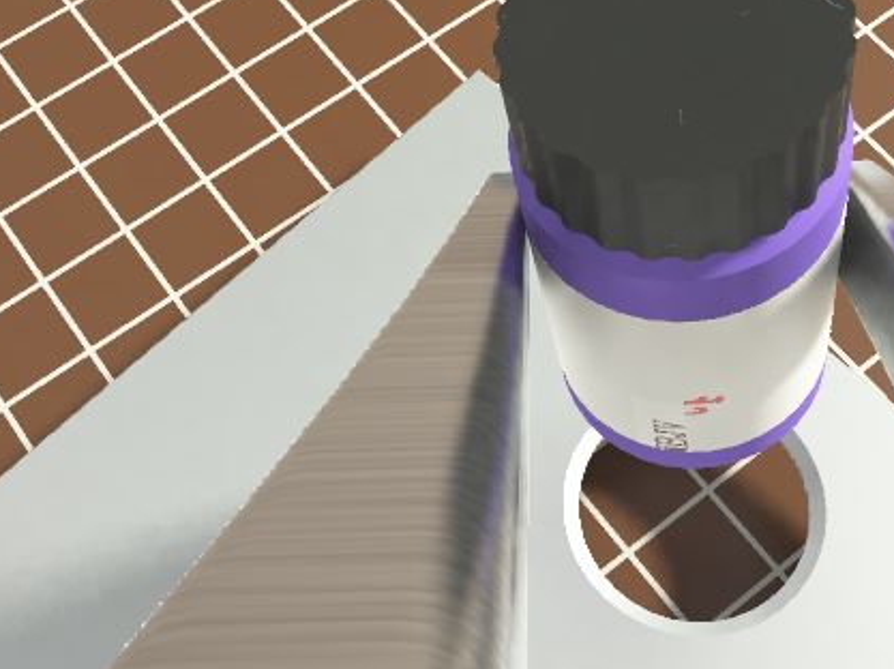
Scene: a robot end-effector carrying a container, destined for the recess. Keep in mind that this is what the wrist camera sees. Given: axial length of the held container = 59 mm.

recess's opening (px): [694, 503]
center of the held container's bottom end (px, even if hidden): [692, 351]
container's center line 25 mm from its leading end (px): [685, 242]
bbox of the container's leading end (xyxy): [580, 252, 807, 457]
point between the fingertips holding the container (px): [679, 217]
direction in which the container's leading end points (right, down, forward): [0.13, 0.49, 0.86]
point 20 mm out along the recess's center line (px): [708, 453]
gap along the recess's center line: 35.1 mm
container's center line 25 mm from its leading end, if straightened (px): [714, 248]
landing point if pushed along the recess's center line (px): [669, 454]

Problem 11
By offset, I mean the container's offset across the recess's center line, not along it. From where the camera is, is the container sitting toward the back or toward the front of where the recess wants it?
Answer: back

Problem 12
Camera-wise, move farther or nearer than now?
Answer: Nearer

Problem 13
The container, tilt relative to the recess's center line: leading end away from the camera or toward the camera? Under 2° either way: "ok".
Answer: ok

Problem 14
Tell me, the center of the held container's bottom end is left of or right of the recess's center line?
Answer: left

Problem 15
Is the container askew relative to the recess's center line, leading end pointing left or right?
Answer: right

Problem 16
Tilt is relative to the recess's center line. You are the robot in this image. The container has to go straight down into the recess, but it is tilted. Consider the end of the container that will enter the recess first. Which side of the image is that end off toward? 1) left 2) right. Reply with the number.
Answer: 2
